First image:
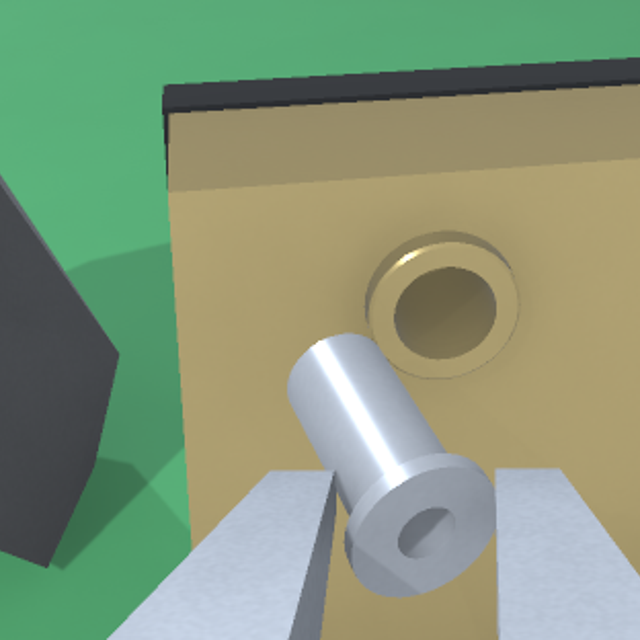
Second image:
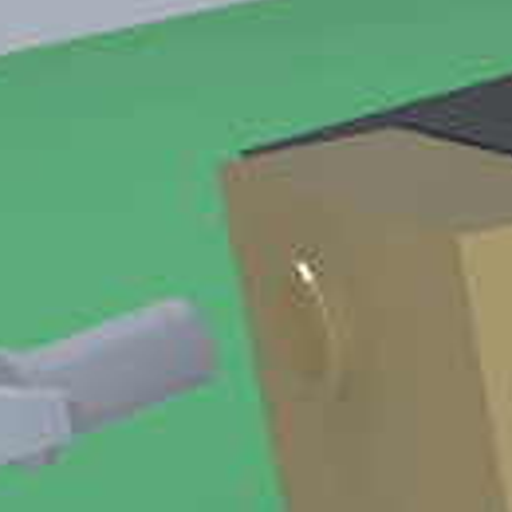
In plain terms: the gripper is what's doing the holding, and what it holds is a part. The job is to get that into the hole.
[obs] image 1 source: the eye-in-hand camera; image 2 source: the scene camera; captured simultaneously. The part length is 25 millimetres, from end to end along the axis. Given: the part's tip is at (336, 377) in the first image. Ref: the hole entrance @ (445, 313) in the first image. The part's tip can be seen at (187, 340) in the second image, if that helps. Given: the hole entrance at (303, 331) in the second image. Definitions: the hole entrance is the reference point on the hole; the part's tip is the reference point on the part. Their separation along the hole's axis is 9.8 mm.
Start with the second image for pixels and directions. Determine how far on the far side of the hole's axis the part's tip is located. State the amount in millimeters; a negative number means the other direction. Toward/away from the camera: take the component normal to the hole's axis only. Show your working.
The second image: leading end at (187, 340), hole at (303, 331)
The first image: leading end at (336, 377), hole at (445, 313)
Let g be the gap along the axis, d the offset away from the second image's camera, and s the offset downward in the second image
s ≈ -2.0 mm
In the second image it looks 13.6 mm out along the axis: 0.95 g + 0.31 d = 13.6
In the first image it looks -13.6 mm across the axis (right is positive): -1.0 d - 0.1 s = -13.6
Solving: g = 9.8 mm, d = 13.8 mm
=> +13.8
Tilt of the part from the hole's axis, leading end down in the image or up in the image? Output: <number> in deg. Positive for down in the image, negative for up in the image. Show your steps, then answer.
Leading end at (187, 340)
10 mm back along its center line: (117, 368)
If it were straight, that would be at (106, 358)
The difference has a component of 12.0 px down in the image
At about 8.31 px/mm, that's 12.0 / 8.31 = 1.4 mm
Its tail end leans asin(1.4 / 10) = 8° that way, so its leading end points up in the image
=> -8
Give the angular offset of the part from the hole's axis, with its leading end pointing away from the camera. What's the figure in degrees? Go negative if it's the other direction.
+12
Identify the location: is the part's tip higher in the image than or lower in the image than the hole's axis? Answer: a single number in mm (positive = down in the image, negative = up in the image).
-2.0
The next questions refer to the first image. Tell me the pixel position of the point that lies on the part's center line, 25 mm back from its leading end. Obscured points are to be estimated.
(426, 531)
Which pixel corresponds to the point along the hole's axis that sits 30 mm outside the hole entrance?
(500, 467)
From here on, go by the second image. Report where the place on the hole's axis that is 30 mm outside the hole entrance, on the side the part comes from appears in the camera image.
(57, 387)
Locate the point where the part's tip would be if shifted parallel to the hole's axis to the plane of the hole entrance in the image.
(264, 323)
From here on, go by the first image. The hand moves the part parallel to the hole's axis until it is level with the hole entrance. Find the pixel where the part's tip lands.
(327, 331)
